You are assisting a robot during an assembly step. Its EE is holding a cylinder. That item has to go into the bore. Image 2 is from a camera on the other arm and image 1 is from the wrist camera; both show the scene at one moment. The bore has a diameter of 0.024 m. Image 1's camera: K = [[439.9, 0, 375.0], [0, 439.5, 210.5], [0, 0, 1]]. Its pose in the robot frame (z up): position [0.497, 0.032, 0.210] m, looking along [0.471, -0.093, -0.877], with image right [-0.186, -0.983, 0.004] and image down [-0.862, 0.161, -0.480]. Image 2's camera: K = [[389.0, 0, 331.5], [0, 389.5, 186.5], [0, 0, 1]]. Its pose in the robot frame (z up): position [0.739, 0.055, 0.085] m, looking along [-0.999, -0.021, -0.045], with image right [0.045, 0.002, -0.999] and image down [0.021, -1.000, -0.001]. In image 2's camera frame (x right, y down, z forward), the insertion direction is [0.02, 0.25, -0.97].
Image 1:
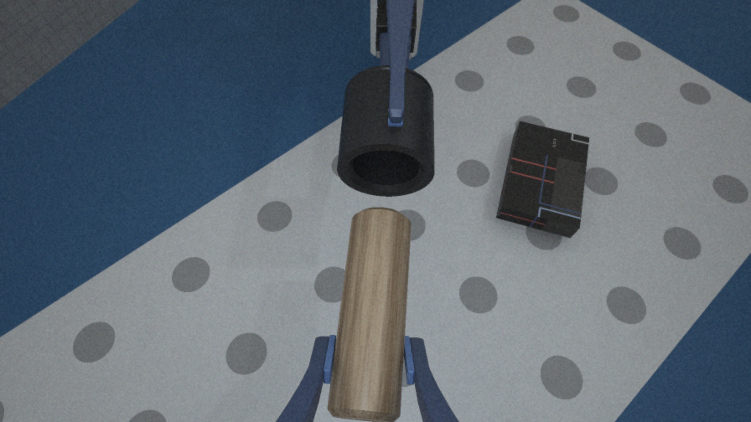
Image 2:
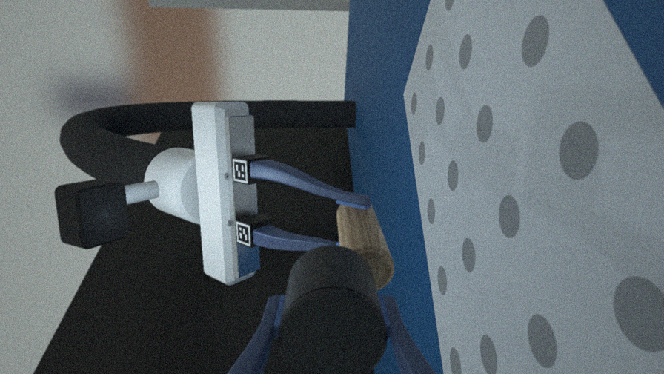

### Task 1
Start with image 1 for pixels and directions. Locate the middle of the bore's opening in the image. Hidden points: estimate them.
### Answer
(385, 172)
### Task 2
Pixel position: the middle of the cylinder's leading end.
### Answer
(381, 218)
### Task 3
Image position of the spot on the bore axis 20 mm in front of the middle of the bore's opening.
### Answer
(383, 223)
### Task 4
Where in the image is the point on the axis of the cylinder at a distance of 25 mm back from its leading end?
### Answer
(375, 281)
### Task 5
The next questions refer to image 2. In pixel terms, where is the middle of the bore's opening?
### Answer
(331, 285)
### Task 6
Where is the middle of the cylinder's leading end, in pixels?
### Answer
(368, 271)
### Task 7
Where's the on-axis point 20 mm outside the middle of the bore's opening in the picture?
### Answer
(330, 263)
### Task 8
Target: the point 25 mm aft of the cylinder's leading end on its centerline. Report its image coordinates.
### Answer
(362, 246)
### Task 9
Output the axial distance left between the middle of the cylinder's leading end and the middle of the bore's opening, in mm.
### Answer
10.4 mm
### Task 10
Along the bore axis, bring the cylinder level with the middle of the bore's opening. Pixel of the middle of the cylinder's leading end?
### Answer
(371, 283)
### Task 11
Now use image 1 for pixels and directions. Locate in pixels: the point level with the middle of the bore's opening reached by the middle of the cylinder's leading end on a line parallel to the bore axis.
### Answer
(382, 195)
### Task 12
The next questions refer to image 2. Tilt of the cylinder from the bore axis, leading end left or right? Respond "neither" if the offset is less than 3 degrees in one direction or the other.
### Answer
neither
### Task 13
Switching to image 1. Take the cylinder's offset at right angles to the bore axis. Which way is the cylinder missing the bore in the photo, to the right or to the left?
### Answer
It's missing it to the left.
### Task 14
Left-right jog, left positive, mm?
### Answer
-0.6 mm
